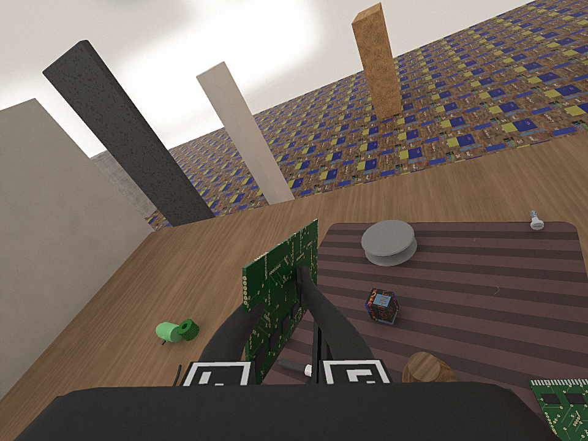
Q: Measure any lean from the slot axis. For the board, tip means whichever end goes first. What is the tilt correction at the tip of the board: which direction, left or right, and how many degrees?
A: Right, 23°
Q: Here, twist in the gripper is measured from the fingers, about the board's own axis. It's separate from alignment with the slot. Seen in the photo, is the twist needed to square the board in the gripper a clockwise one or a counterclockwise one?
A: It's a counterclockwise twist.
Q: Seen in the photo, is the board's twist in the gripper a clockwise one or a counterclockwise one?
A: It's a clockwise twist.
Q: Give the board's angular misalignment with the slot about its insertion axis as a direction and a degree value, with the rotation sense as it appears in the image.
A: clockwise 12 deg
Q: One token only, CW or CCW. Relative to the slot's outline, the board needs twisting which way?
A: CCW
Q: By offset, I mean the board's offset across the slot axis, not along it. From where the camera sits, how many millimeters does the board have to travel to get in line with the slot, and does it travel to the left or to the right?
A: 3.5 mm, to the right
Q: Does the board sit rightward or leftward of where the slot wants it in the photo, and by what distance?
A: Leftward, 3.5 mm
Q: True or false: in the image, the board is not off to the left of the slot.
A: False
